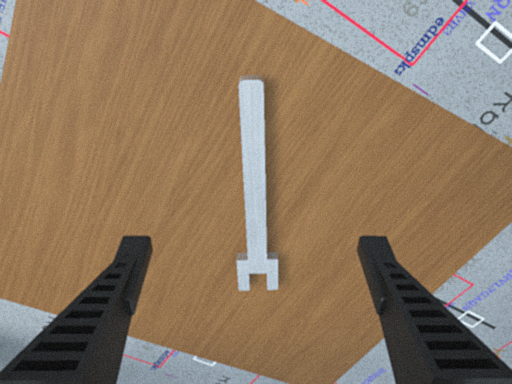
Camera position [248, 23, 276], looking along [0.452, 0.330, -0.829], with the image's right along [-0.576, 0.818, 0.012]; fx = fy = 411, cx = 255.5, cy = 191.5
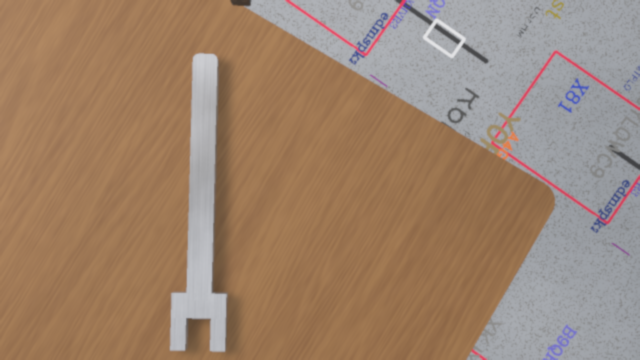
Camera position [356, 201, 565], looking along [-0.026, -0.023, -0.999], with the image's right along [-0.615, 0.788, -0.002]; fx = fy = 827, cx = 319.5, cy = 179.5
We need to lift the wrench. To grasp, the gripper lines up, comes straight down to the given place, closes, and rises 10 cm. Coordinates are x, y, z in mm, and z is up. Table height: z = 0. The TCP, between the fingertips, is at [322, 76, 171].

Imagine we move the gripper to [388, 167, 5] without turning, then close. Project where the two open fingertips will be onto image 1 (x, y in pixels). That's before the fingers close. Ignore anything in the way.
[256, 206] and [340, 206]

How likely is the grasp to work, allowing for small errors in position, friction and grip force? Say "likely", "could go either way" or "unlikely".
unlikely
